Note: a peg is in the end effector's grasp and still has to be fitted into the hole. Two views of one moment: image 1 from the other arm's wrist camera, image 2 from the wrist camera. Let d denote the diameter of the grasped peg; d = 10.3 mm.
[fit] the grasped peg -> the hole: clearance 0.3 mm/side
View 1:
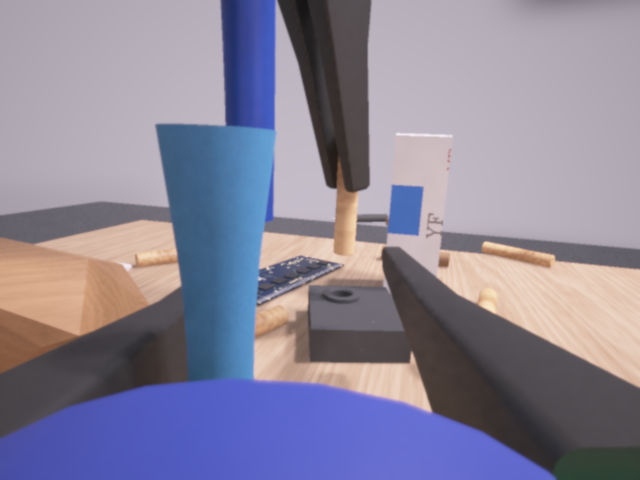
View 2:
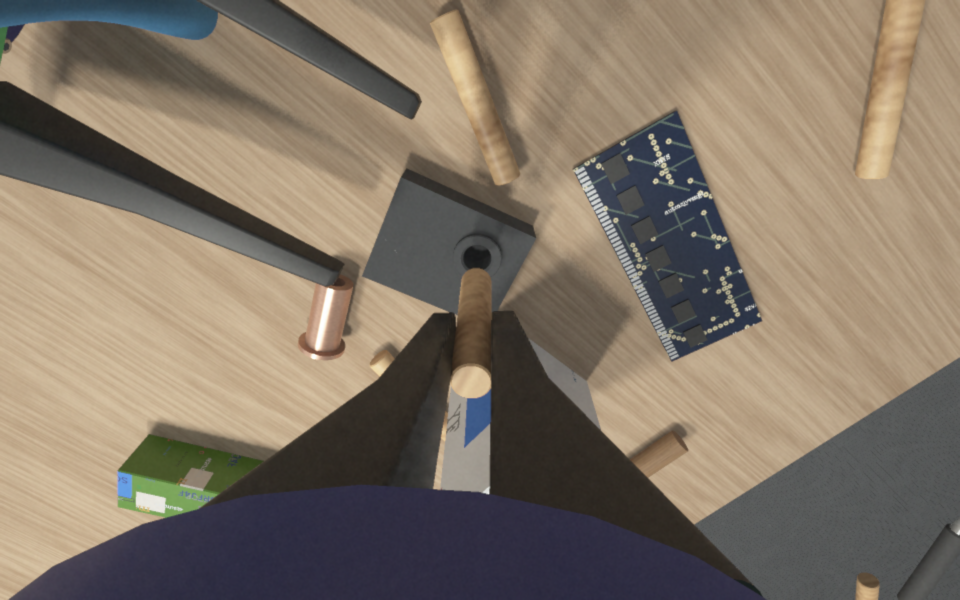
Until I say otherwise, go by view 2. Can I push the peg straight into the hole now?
Yes. It's lined up and straight, so slide it straight in.
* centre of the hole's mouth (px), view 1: (341, 292)
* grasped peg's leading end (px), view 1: (343, 253)
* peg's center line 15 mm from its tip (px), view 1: (345, 223)
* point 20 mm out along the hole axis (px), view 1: (343, 254)
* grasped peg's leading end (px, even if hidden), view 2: (476, 281)
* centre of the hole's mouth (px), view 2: (477, 259)
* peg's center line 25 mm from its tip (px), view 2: (474, 316)
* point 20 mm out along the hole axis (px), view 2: (476, 280)
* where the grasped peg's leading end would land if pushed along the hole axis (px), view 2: (477, 259)
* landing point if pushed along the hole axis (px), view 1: (341, 292)
